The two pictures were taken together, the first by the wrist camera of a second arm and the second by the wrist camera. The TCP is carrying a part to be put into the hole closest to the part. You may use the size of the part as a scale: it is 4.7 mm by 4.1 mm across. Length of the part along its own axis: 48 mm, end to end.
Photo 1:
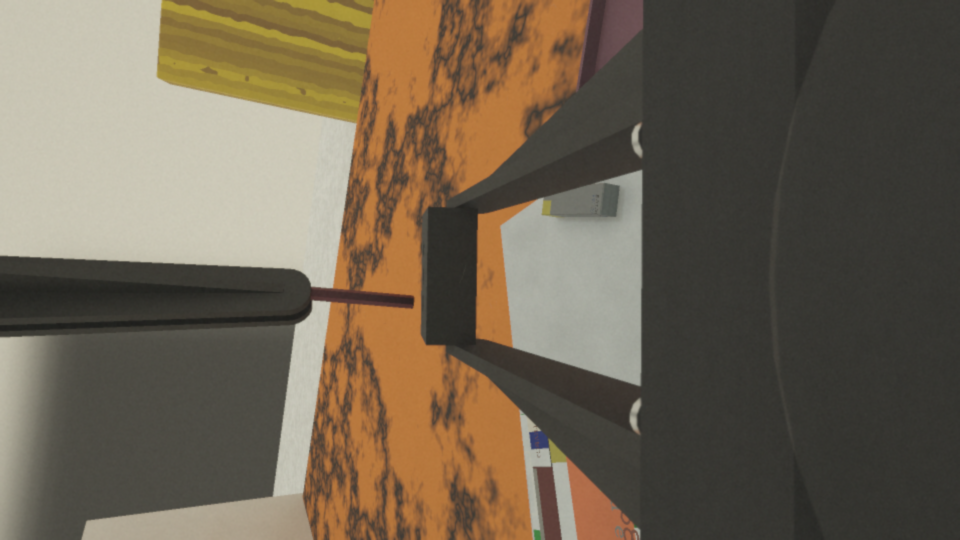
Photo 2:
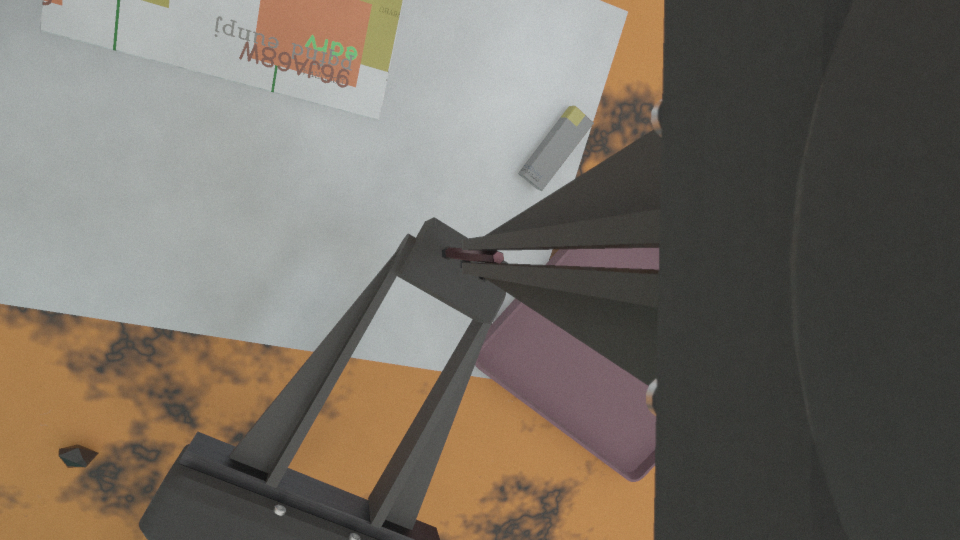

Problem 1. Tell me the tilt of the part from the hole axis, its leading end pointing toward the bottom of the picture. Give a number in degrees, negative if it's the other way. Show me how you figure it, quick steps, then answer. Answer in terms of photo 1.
Leading end at (413, 302)
30 mm back along its center line: (323, 294)
If it were straight, that would be at (323, 301)
The difference has a component of 7.3 px toward the top of the picture
At about 2.99 px/mm, that's 7.3 / 2.99 = 2.4 mm
Its tail end leans asin(2.4 / 30) = 5° that way, so its leading end points toward the bottom of the picture
Final answer: 5

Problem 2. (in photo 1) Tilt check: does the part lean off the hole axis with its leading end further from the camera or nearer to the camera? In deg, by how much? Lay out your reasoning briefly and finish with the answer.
If it were straight, the part would be seen about 87° from end-on
It's seen about 84° from end-on
Its tail end leans 87 - 84 = 3° nearer to the camera, so its leading end points further from the camera
Final answer: Further, 3°

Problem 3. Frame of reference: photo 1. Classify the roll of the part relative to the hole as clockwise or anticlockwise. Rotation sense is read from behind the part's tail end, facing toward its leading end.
Anticlockwise
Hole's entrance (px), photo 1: (422, 302)
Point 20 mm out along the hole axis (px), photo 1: (363, 302)
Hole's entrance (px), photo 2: (447, 253)
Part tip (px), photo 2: (449, 252)
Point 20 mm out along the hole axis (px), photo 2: (462, 250)
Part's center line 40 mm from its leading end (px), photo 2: (488, 256)
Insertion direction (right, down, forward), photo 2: [-0.34, 0.03, 0.94]
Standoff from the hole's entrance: 3.2 mm
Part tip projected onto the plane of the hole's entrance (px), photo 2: (447, 253)
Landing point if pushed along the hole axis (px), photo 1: (422, 302)
